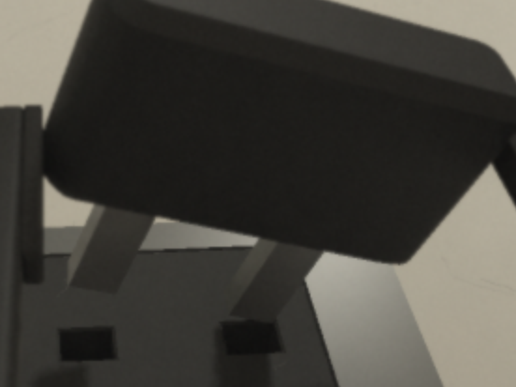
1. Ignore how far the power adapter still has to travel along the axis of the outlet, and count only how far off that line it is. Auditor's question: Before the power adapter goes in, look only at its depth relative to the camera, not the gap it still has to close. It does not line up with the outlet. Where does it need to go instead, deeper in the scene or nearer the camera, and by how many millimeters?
Nearer the camera, 3 mm
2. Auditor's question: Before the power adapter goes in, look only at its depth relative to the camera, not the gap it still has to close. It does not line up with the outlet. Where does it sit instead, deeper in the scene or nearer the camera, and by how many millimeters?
Deeper in the scene, 3 mm
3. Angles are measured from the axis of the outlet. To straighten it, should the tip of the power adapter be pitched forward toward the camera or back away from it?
The tip should be pitched back away from the camera.
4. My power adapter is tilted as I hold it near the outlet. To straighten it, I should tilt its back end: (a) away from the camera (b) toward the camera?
b
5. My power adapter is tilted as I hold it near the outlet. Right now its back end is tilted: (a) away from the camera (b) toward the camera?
a
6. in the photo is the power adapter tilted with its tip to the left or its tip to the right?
left
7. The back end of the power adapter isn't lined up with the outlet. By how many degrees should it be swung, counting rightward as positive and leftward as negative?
-17°
